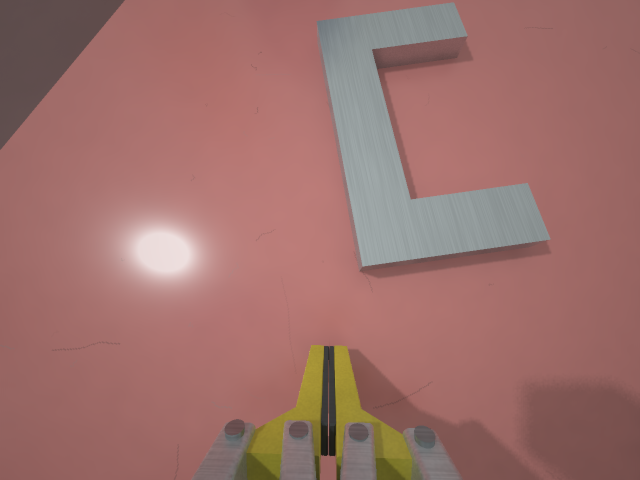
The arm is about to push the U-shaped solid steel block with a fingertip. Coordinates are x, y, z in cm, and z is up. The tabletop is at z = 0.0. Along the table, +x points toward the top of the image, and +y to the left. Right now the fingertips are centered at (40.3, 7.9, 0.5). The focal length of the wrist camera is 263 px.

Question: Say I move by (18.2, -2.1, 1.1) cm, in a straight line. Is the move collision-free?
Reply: No

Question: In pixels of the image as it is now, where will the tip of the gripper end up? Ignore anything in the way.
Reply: (364, 0)
